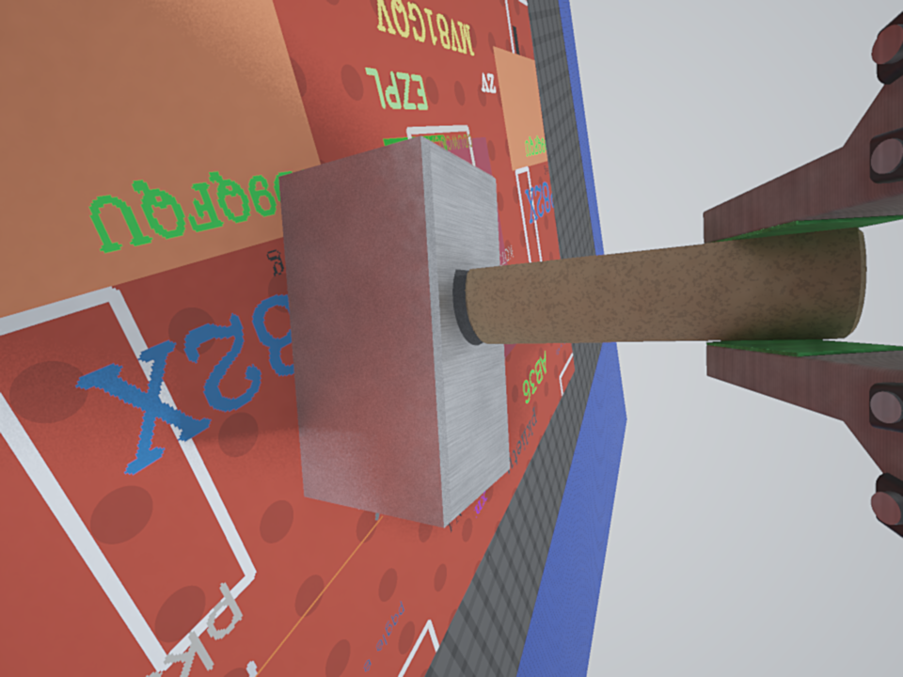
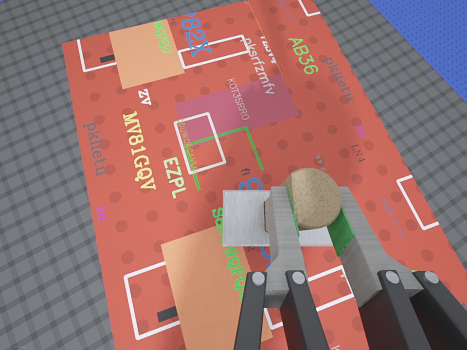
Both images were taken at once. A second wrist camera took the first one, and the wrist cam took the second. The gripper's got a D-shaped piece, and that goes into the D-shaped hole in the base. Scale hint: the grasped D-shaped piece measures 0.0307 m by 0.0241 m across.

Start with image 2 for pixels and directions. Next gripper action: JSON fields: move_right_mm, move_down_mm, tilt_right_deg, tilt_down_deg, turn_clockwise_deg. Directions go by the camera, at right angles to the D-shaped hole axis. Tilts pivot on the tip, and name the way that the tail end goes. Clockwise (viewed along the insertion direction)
{"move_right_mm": 0.0, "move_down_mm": -0.1, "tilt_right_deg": 0, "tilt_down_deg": 0, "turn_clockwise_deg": 0}
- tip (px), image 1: [485, 297]
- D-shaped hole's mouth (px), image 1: [475, 298]
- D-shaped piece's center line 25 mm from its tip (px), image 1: [560, 292]
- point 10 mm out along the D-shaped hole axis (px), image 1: [503, 296]
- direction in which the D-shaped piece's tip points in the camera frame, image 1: [-0.87, 0.02, 0.49]
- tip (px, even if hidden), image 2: [275, 215]
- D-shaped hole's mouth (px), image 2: [274, 216]
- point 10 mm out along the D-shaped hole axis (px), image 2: [276, 214]
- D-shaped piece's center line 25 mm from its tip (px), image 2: [281, 212]
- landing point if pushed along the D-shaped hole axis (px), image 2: [274, 216]
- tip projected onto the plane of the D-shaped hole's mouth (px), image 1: [475, 298]
